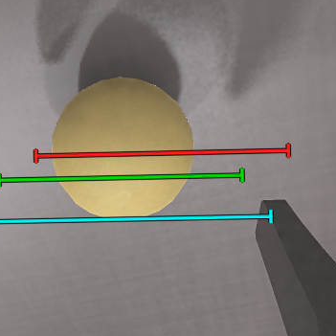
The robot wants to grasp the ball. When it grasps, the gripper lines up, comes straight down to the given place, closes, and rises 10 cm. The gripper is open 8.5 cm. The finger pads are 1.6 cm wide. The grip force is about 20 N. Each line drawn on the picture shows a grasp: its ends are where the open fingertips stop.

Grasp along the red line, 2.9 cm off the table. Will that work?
Yes
